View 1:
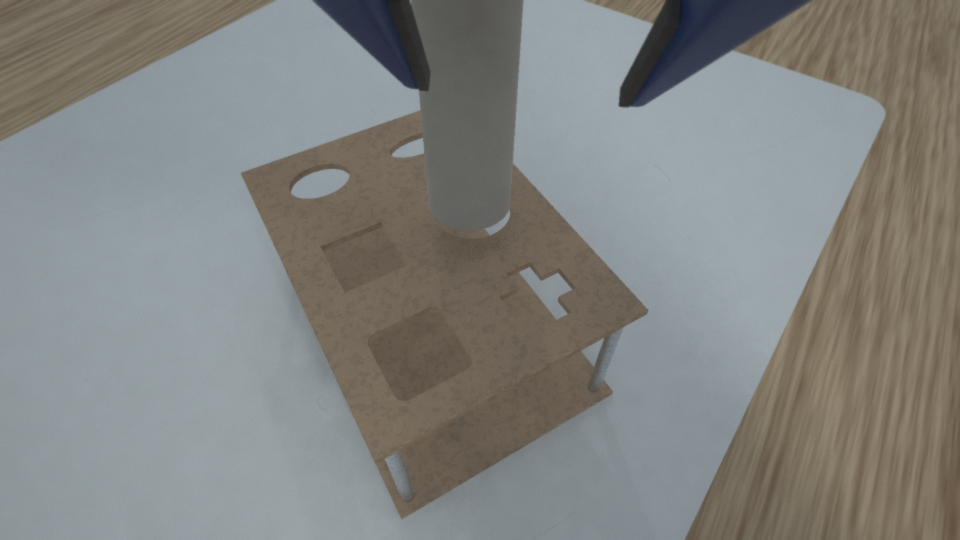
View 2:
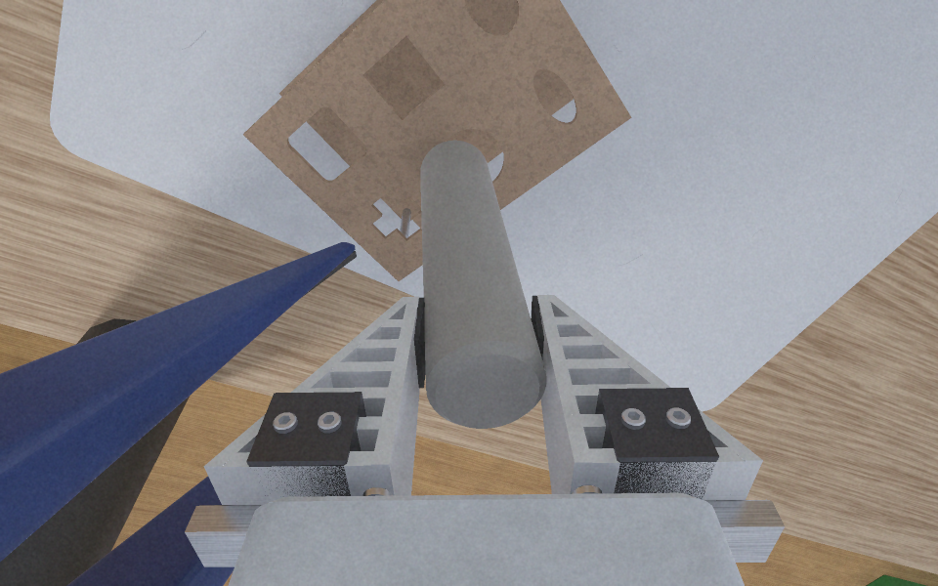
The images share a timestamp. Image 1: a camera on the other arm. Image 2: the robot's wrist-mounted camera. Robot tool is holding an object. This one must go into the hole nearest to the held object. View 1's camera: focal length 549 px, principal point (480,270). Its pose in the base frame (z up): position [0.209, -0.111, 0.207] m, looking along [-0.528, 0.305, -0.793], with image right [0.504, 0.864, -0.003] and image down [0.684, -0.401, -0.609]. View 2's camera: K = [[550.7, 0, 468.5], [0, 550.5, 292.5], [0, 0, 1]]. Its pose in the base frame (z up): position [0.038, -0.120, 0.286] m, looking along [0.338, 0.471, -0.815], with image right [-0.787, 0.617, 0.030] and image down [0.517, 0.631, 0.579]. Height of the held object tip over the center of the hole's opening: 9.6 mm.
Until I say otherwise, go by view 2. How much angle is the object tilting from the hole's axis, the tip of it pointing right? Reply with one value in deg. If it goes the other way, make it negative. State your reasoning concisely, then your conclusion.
Tip at (454,171)
50 mm back along its center line: (463,230)
If it were straight, that would be at (455,230)
The difference has a component of 7.7 px right
At about 2.97 px/mm, that's 7.7 / 2.97 = 2.6 mm
Its tail end leans asin(2.6 / 50) = 3° that way, so its tip points left
Final answer: -3

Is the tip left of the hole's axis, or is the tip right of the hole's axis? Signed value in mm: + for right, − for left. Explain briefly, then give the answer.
Tip at (454,171), hole at (471,161)
Gap along the axis ≈ 9.6 mm
Pushed straight in, it lands at (454,162)
Its miss has a component of 17.5 px left
Scale that way ≈ 2.35 px/mm
Offset = 17.5 / 2.35 = 7.4 mm
Final answer: -7.4

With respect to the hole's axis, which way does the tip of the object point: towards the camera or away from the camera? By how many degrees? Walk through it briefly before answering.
Tip at (454,171)
50 mm back along its center line: (463,230)
If it were straight, that would be at (455,230)
The difference has a component of 0.6 px away from the camera
At about 2.61 px/mm, that's 0.6 / 2.61 = 0.2 mm
Its tail end leans asin(0.2 / 50) = 0° that way
Final answer: 0°

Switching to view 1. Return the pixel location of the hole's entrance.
(472,209)

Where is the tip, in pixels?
(469,205)

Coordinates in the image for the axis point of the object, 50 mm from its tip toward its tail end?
(468,70)

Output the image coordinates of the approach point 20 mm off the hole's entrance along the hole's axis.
(471,168)

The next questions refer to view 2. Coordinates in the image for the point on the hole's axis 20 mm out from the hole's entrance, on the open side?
(473,180)

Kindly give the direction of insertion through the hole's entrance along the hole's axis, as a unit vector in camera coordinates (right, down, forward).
[-0.03, -0.58, 0.81]

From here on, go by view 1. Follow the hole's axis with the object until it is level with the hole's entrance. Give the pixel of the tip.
(470,224)
